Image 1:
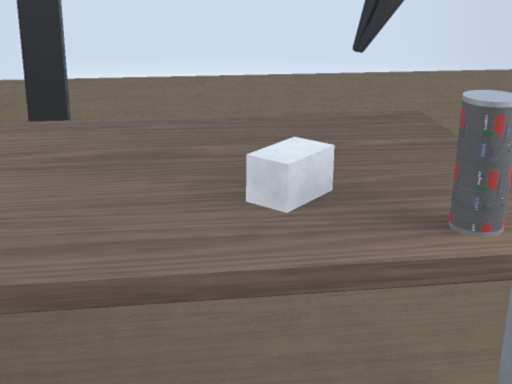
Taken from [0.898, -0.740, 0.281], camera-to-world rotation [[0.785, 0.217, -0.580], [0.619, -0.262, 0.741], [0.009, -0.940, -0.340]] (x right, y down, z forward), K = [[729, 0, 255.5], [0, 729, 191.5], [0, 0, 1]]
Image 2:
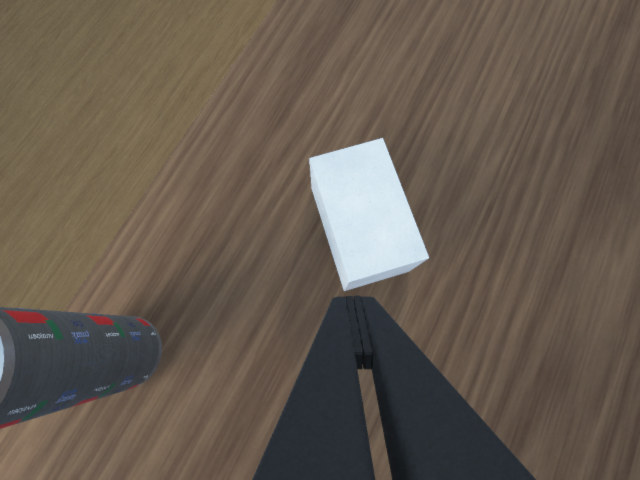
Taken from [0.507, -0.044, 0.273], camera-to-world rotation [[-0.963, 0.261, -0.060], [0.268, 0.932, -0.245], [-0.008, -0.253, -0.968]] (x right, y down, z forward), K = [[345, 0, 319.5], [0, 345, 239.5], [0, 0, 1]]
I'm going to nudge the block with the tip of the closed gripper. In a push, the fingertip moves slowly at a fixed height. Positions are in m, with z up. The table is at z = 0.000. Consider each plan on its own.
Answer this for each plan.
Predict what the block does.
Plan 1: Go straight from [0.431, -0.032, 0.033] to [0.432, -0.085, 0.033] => It slides, and turns counterclockwise by about 10° (seen from above).
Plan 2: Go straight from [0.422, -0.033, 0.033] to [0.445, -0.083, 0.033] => It slides along with almost no turn.
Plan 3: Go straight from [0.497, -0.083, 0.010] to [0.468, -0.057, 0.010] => It slides, and turns counterclockwise by about 15° (seen from above).
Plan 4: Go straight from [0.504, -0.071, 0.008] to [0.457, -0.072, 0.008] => It slides, and turns counterclockwise by about 25° (seen from above).
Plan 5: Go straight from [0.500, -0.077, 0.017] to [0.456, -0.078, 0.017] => It slides, and turns counterclockwise by about 30° (seen from above).
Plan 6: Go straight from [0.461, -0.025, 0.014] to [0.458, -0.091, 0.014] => It slides along with almost no turn.
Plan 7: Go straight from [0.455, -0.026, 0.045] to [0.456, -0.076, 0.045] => It slides along with almost no turn.
